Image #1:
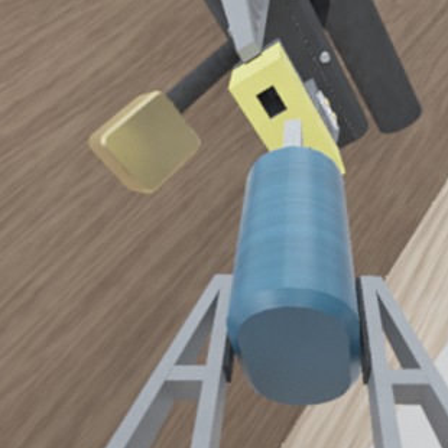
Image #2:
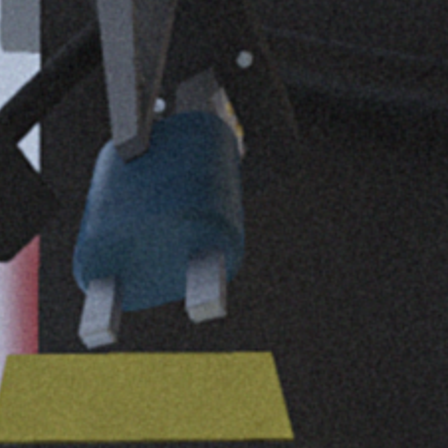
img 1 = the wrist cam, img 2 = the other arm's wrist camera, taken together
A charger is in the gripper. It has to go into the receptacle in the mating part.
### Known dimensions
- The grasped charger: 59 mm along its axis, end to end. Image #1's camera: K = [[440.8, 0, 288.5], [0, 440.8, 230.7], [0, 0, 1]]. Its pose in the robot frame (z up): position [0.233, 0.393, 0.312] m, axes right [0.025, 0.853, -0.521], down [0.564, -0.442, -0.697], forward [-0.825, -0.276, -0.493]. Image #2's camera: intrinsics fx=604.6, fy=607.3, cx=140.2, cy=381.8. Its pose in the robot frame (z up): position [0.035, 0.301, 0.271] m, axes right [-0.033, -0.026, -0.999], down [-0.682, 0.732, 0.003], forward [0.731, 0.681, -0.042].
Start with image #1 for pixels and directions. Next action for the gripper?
Swing the charger's tail end 4.1 degrees right and 7.7 degrees closer to the camera, pivoting on its leading end. Twist it 22.7 degrees counterclockwise, as seen from its tail end. Shift the charger 1.4 mm left and 1.8 mm closer to the camera. Then guide it straight in.

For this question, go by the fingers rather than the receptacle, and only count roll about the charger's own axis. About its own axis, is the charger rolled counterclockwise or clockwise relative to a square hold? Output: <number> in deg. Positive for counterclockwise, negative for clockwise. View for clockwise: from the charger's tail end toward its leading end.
6.6

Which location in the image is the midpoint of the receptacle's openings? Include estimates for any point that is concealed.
(290, 133)

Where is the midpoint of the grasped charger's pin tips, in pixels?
(299, 165)

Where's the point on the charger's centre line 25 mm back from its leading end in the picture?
(298, 229)

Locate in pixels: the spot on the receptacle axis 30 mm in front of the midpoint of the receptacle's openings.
(295, 182)

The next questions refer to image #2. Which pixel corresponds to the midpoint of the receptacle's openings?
(139, 392)

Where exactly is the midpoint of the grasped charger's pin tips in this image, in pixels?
(149, 326)

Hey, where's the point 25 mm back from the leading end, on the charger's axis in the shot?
(158, 244)

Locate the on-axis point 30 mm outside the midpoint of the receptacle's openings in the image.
(137, 288)

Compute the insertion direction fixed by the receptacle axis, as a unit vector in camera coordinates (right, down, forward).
[0.01, 0.68, -0.73]

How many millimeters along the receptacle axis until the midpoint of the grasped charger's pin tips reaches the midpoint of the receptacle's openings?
18.2 mm

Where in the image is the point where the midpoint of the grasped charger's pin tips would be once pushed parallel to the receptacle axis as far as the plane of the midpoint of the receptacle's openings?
(152, 394)

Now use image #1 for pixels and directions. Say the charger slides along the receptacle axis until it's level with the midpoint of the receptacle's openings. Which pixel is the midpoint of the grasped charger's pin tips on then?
(295, 138)

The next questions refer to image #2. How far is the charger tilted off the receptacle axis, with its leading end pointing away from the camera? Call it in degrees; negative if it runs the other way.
6.8

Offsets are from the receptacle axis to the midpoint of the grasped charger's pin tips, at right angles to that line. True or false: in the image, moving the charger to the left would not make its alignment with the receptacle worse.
True

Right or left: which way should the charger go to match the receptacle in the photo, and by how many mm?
Left, 2.2 mm
